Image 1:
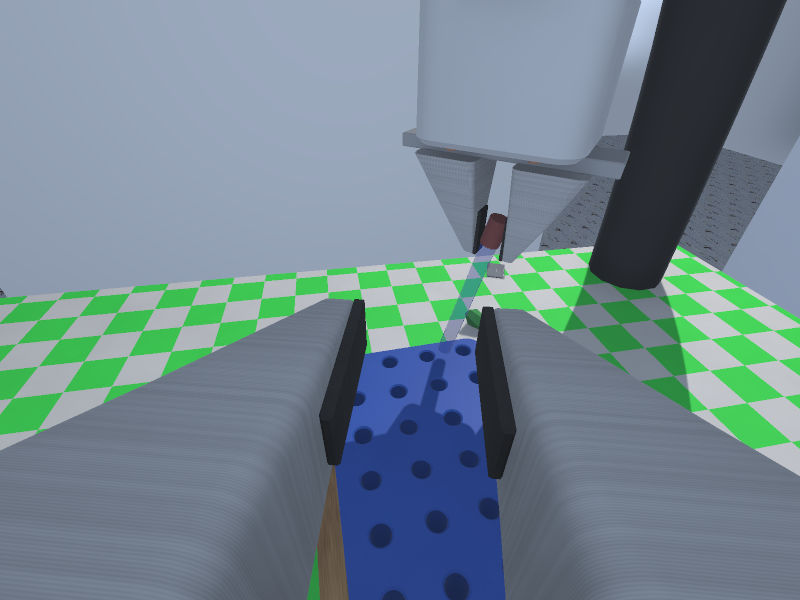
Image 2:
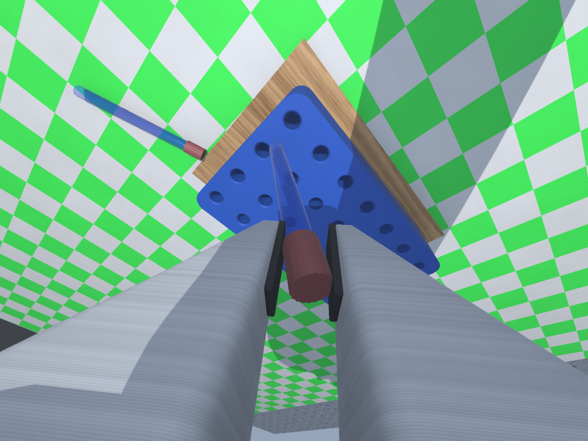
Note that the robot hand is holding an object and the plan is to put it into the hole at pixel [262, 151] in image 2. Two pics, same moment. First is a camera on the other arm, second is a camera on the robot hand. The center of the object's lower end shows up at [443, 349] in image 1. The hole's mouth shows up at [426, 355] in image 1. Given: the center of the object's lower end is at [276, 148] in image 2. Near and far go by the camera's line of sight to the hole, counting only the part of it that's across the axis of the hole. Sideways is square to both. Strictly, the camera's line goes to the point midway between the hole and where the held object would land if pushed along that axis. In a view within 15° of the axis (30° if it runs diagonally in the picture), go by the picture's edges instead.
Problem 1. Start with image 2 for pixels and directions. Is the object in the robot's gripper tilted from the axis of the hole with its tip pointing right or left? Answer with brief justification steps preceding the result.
Tip at [276, 148]
50 mm back along its center line: [286, 189]
If it were straight, that would be at [257, 190]
The difference has a component of 24.8 px right
At about 2.61 px/mm, that's 24.8 / 2.61 = 9.5 mm
Its rear end leans asin(9.5 / 50) = 11° that way, so its tip points left
So: left
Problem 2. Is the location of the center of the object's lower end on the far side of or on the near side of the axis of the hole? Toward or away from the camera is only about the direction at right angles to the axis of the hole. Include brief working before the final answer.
Image 2: tip at [276, 148], hole at [262, 151]
Image 1: tip at [443, 349], hole at [426, 355]
Let g be the gap along the axis, d the offset away from image 2's camera, and s the offset to the right in image 2
s ≈ 6.4 mm
In image 2 it looks -5.4 mm out along the axis: 0.38 g + 0.92 d - 0.05 s = -5.4
In image 1 it looks 5.1 mm out along the axis: 0.73 g - 0.4 d - 0.56 s = 5.1
Solving: g = 7.2 mm, d = -8.5 mm
So: near side
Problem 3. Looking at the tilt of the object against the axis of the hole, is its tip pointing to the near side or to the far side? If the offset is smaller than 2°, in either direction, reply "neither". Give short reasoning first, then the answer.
Tip at [276, 148]
50 mm back along its center line: [286, 189]
If it were straight, that would be at [257, 190]
The difference has a component of 13.8 px to the near side
At about 2.26 px/mm, that's 13.8 / 2.26 = 6.1 mm
Its rear end leans asin(6.1 / 50) = 7° that way, so its tip points to the far side
So: far side
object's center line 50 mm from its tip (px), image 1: [469, 291]
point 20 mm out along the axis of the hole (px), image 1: [428, 332]
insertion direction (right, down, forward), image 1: [-0.01, 0.81, 0.58]
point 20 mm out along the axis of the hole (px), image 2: [255, 163]
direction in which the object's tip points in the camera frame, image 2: [-0.15, -0.57, 0.81]
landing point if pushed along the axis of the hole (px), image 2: [278, 144]
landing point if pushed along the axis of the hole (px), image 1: [443, 357]
